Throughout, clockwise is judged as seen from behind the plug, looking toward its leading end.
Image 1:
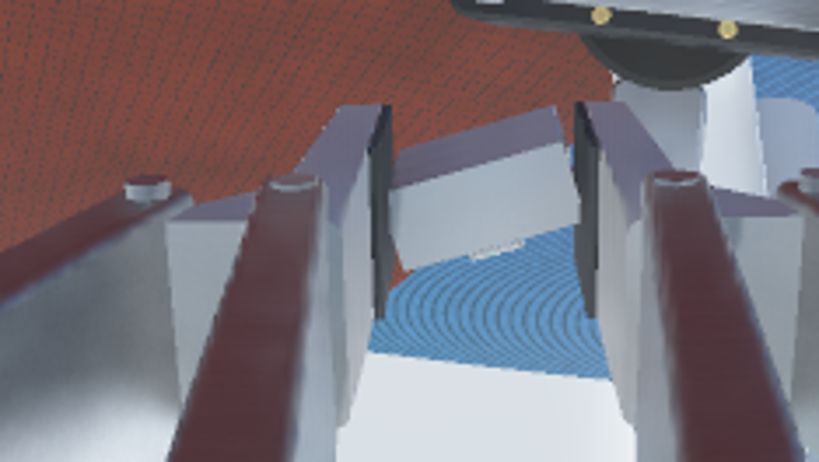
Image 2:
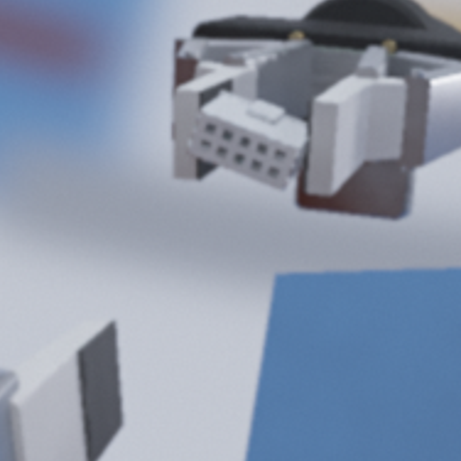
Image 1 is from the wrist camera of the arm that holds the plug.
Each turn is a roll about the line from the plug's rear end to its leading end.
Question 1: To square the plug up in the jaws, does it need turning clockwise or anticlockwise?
clockwise
